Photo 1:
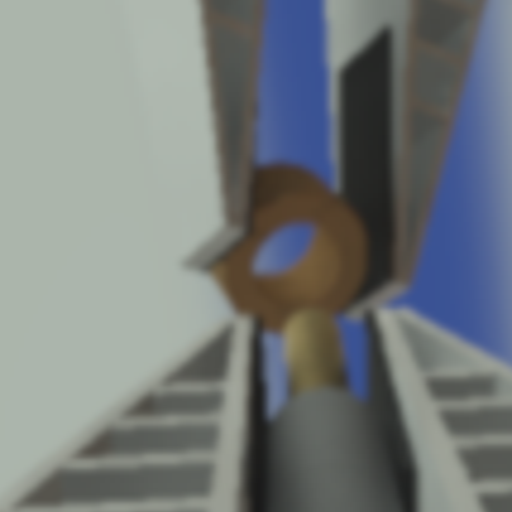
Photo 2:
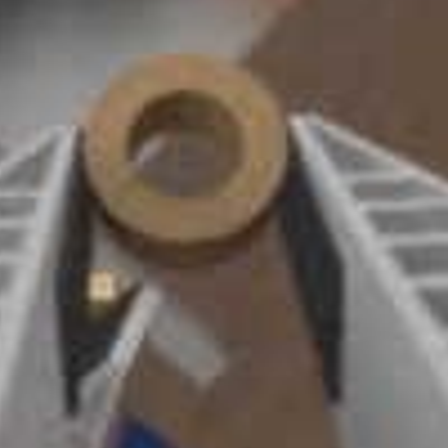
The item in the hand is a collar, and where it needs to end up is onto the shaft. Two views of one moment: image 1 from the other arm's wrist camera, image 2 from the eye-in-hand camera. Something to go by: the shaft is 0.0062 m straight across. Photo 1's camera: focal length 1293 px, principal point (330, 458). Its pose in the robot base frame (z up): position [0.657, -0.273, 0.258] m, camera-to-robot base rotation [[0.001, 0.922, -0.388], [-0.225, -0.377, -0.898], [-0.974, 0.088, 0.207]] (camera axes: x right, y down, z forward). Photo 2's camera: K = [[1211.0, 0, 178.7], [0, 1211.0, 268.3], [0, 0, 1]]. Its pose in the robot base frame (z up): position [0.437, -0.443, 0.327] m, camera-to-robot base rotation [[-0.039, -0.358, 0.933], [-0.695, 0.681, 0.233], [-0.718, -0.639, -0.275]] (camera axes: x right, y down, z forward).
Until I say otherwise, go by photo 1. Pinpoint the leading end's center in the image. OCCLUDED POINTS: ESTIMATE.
(297, 266)
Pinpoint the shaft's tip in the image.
(312, 333)
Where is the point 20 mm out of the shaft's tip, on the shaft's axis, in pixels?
(307, 284)
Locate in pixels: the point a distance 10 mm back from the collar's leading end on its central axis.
(274, 236)
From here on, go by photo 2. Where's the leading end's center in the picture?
(185, 181)
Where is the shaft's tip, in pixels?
(102, 286)
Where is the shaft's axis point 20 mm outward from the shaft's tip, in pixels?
(151, 233)
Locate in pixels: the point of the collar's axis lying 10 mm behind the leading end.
(185, 147)
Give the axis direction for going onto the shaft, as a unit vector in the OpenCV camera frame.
[-0.35, 0.33, 0.88]
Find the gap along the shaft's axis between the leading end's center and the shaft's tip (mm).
33
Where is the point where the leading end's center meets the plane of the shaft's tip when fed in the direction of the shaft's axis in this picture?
(99, 277)
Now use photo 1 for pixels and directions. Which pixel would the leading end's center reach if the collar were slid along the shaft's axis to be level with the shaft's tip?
(304, 341)
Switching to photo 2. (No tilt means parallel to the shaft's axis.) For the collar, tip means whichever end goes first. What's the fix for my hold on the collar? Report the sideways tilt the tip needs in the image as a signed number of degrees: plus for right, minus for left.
-20°
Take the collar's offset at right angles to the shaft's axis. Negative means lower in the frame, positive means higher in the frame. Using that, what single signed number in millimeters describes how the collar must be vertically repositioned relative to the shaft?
-1 mm
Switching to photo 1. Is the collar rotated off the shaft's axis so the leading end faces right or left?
right
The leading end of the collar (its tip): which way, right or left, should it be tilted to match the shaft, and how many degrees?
Left, 16°
